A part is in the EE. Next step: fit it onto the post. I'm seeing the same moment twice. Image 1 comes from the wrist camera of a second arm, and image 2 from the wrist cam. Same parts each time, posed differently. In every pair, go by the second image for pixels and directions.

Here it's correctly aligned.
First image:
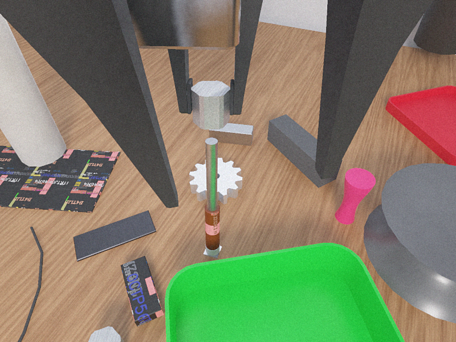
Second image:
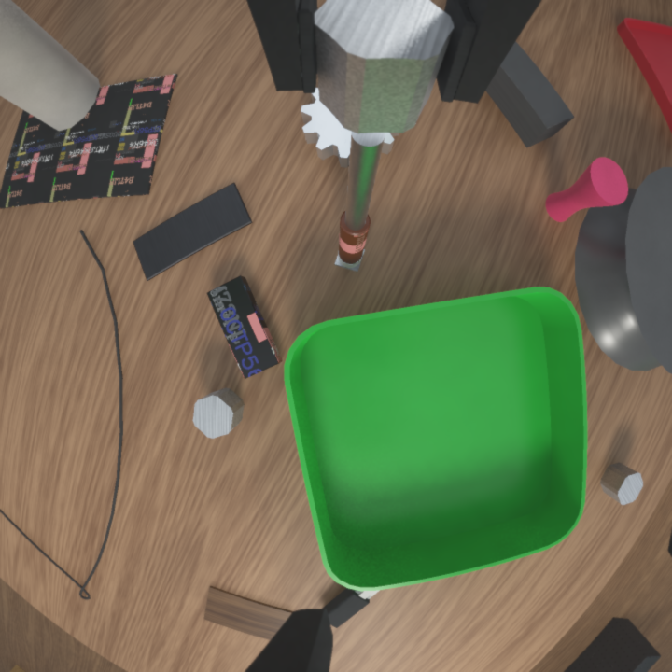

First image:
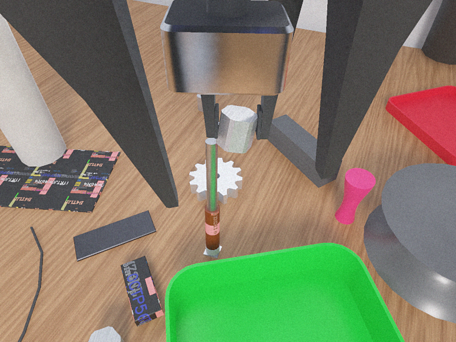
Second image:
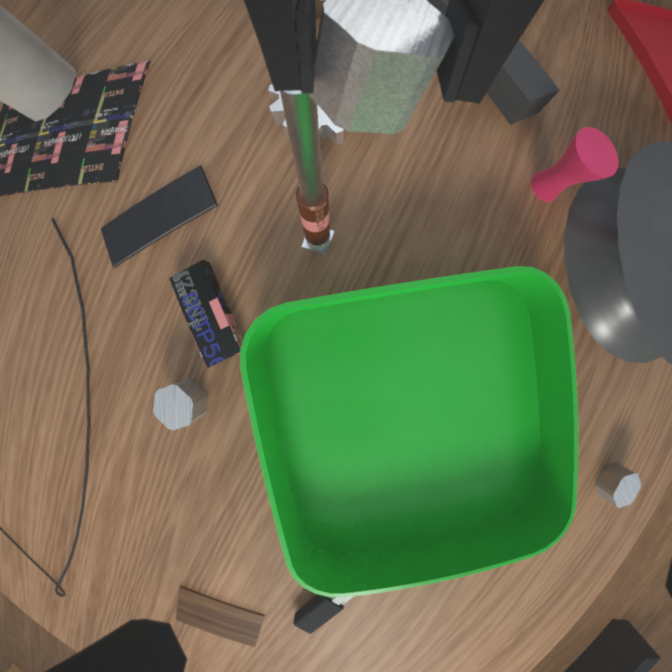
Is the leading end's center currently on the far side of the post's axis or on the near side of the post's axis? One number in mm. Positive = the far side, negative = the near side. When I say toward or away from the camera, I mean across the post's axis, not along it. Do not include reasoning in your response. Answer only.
-6
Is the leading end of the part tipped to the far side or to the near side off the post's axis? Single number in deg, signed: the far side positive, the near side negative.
-4

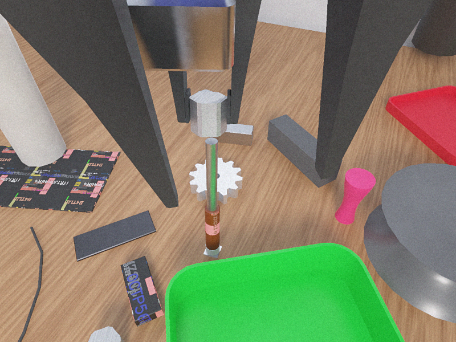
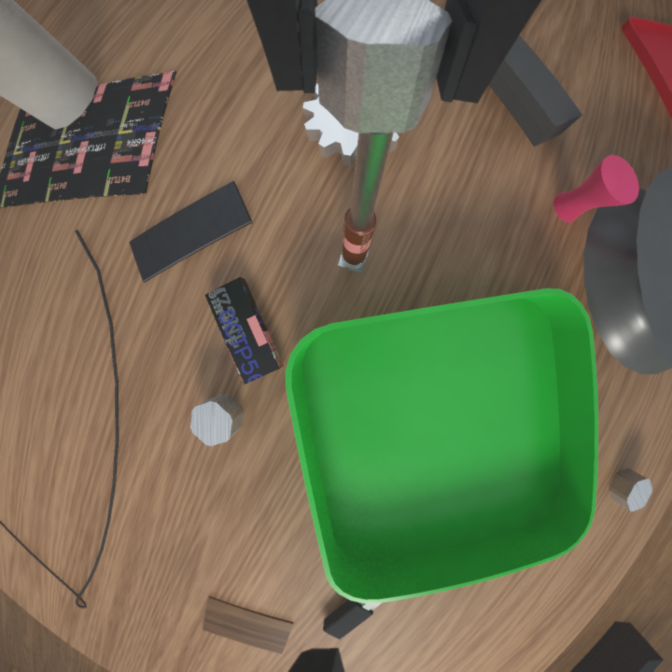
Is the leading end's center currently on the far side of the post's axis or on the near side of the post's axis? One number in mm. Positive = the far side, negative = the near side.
0
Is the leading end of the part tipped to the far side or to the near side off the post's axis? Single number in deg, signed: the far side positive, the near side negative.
-7

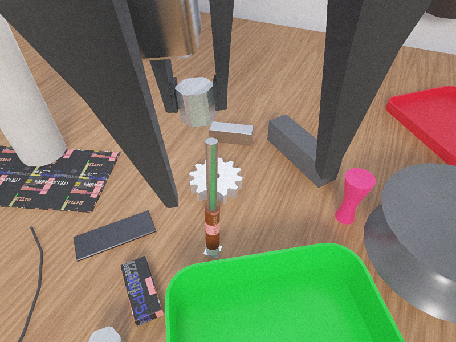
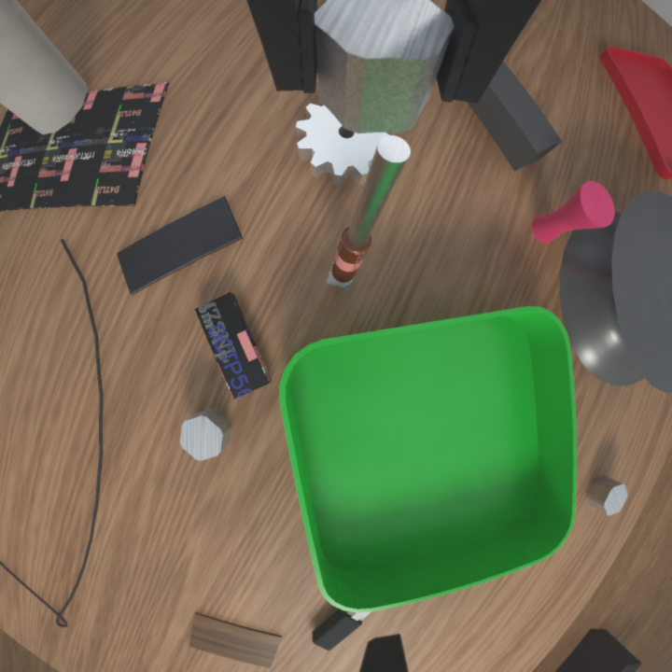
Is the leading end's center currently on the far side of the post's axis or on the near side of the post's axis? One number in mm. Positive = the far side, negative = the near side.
0
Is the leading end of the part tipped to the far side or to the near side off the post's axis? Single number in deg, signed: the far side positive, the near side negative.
5
